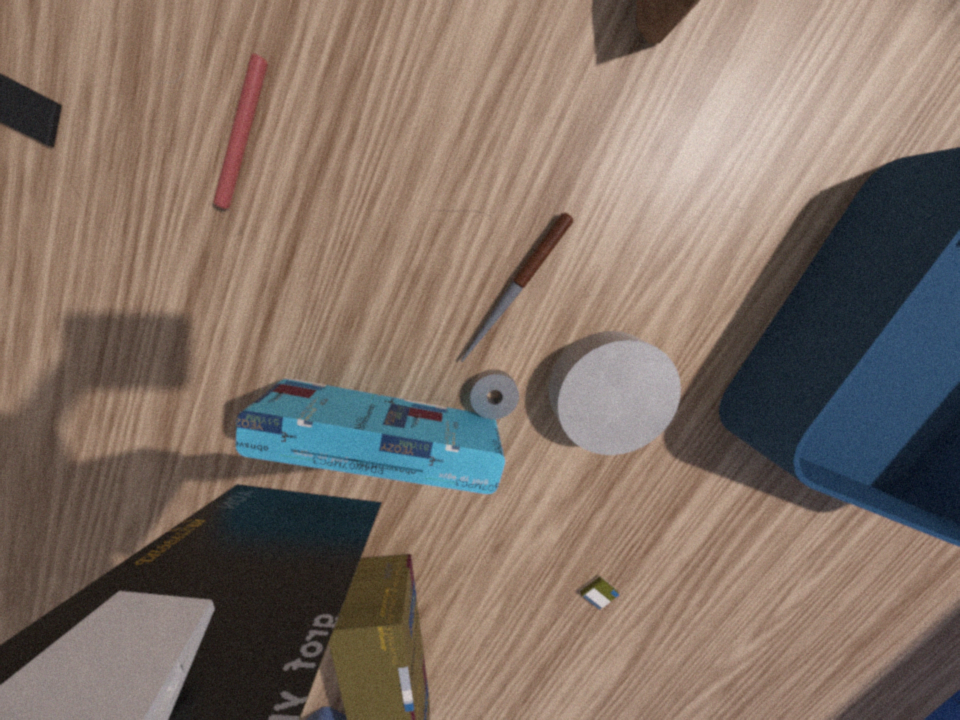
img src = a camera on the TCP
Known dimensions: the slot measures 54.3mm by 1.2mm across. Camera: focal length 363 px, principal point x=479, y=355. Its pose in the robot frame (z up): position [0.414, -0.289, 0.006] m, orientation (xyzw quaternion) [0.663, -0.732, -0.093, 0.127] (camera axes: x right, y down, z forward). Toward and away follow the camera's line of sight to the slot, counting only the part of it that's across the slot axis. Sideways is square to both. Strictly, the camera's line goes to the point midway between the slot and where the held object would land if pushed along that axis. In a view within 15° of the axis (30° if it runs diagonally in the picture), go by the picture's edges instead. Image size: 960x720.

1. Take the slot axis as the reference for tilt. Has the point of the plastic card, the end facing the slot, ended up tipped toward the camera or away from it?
Away from it
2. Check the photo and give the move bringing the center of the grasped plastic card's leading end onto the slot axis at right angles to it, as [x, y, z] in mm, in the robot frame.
[3.6, -15.3, 0.0]
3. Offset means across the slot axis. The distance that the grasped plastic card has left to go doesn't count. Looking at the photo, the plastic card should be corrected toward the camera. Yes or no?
Yes
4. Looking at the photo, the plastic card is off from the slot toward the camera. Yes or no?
No
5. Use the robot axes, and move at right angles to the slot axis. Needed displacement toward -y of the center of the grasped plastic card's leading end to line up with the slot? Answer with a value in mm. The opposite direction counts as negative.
15.3
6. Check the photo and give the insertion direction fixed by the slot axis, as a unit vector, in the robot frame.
[0.00, 0.00, -1.00]
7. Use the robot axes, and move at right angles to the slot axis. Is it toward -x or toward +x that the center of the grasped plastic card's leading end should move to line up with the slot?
+x
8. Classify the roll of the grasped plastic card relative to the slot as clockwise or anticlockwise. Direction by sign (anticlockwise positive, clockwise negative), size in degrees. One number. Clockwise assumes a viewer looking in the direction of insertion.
2
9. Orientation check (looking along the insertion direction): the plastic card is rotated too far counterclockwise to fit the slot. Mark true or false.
True
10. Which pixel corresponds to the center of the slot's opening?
x=358, y=461
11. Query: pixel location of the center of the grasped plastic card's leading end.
x=310, y=494
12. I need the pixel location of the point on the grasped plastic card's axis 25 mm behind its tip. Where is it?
x=282, y=526
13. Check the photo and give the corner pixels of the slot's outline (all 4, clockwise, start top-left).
x=293, y=449, x=420, y=469, x=420, y=472, x=293, y=451
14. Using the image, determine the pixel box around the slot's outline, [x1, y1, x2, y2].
[293, 449, 420, 472]
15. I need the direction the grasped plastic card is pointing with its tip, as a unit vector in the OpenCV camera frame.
[-0.10, -0.03, 0.99]
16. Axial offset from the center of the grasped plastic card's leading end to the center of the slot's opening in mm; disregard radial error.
13.7 mm
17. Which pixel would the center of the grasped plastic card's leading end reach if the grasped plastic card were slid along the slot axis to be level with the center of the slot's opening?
x=323, y=472
